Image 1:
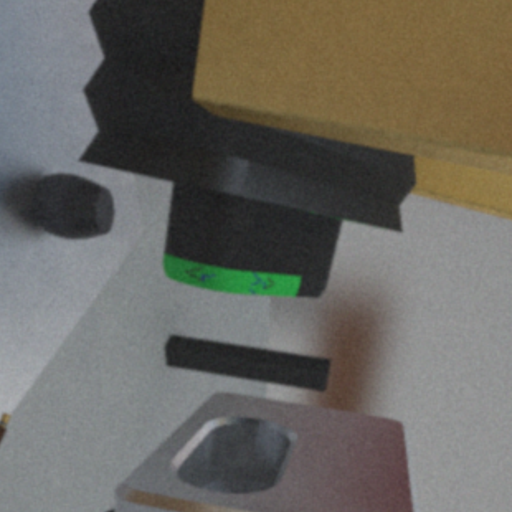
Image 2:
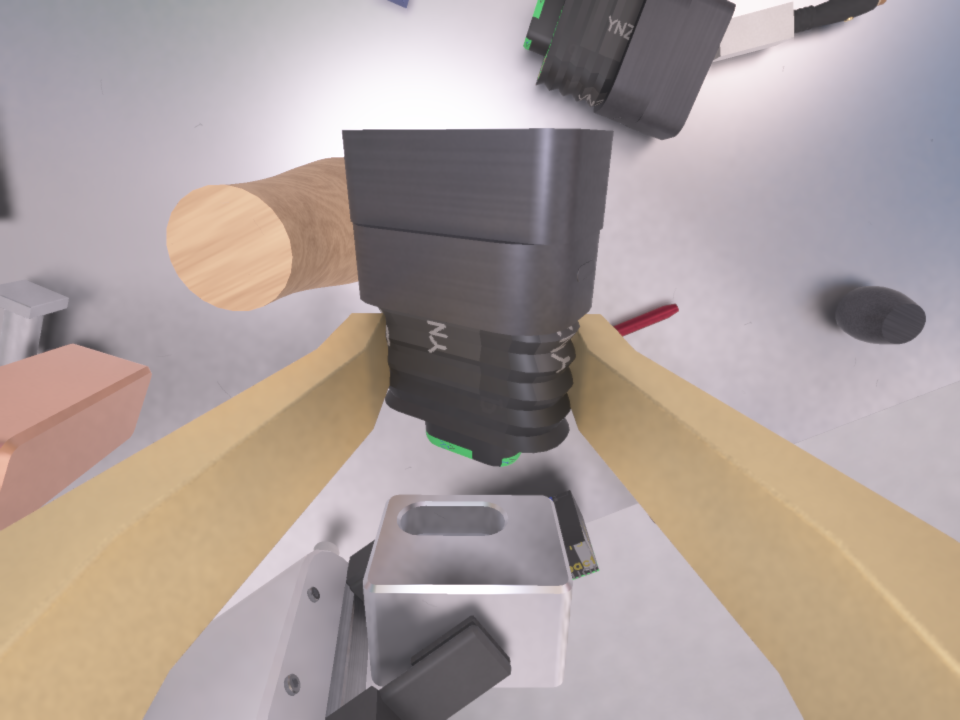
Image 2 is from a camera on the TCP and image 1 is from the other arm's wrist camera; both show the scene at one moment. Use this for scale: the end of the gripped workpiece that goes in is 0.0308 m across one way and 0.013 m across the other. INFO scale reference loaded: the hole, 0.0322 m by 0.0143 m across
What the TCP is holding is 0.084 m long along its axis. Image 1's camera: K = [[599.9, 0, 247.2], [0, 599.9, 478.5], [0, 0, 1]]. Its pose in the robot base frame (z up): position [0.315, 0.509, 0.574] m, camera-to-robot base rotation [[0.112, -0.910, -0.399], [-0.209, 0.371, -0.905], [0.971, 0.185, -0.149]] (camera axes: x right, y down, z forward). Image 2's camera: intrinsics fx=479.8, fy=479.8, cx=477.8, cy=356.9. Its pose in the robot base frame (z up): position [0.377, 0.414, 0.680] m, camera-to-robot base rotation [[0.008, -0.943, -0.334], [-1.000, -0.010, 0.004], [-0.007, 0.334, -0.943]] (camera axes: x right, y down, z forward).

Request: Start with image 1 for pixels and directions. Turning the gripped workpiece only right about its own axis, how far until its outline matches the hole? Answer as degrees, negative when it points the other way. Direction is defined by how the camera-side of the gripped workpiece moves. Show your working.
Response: Across its leading end, its midline runs from [220, 277] to [279, 296]
Matched to the hole, that would run from [210, 277] to [287, 295]
So it's rolled about 31° left
So: 31

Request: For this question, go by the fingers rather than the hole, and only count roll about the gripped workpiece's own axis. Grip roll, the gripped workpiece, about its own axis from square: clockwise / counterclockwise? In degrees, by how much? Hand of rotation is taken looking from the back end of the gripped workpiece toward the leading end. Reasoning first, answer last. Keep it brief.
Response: Across its leading end, its midline runs from [220, 277] to [279, 296]
Square in the fingers, that would run from [210, 277] to [287, 295]
So it's rolled about 31° clockwise
So: Clockwise, 31°

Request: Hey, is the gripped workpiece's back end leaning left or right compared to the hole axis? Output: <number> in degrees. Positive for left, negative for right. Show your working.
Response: Leading end at [248, 286]
20 mm back along its center line: [276, 138]
If it were straight, that would be at [264, 136]
The difference has a component of 12.5 px right
At about 7.21 px/mm, that's 12.5 / 7.21 = 1.7 mm
Its back end leans asin(1.7 / 20) = 5° that way, so its leading end points left
So: -5

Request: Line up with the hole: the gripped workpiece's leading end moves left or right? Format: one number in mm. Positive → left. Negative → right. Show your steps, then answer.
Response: Leading end at [248, 286], hole at [239, 449]
Gap along the axis ≈ 24.1 mm
Pushed straight in, it lands at [233, 435]
Its miss has a component of 7.8 px left
Scale that way ≈ 6.12 px/mm
Offset = 7.8 / 6.12 = 1.3 mm
So: -1.3

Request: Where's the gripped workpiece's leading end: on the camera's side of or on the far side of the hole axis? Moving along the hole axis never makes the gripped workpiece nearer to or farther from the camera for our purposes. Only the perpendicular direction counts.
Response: Far side

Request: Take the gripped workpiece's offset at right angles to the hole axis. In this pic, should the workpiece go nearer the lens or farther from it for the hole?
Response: Nearer
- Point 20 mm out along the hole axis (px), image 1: [253, 321]
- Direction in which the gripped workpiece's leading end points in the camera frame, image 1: [-0.19, 0.89, 0.41]
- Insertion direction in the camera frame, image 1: [-0.11, 0.91, 0.40]
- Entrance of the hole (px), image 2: [452, 517]
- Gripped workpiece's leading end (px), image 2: [472, 444]
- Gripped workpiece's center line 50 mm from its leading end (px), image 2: [472, 279]
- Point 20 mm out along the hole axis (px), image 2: [452, 460]
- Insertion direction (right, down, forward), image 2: [-0.01, 0.94, 0.33]
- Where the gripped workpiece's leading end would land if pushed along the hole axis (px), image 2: [472, 512]
